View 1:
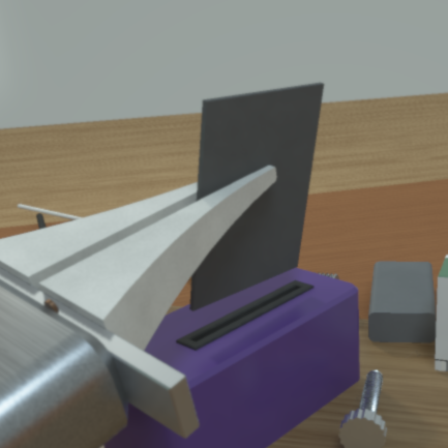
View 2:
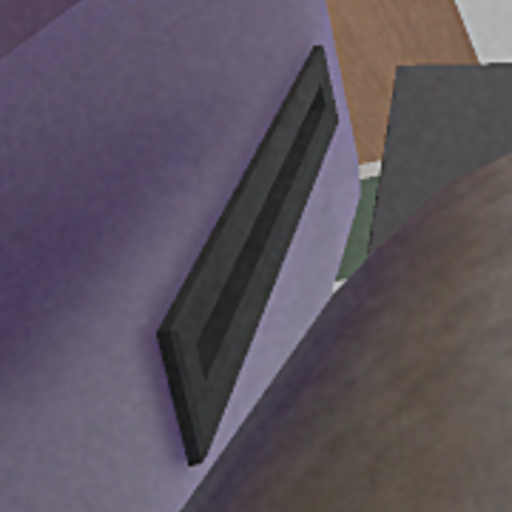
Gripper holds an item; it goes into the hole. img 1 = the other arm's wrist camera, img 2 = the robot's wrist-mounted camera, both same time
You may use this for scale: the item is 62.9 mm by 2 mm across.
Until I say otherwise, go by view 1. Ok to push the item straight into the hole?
Not yet. Swing the item's back end 10° left and 7° away from the camera, pivoting on its leading end. Move the item 1 mm towards the camera. Then push it straight in.
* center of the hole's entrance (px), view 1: (249, 310)
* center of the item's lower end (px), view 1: (247, 286)
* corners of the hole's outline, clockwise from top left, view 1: (189, 338), (295, 284), (301, 286), (195, 341)
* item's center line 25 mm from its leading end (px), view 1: (253, 233)
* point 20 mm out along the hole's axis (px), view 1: (245, 267)
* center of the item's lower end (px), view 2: (382, 163)
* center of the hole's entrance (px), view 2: (281, 195)
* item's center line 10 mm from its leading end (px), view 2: (476, 159)
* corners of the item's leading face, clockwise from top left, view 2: (396, 66), (396, 81), (359, 319), (359, 296)
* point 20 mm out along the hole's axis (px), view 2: (471, 155)
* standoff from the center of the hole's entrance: 11 mm
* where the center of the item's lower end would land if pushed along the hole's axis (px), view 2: (281, 184)
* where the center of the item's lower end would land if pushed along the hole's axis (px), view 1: (249, 309)
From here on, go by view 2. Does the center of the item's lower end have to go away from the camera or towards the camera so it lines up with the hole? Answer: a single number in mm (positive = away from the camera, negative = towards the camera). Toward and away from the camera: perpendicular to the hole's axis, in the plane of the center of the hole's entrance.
0
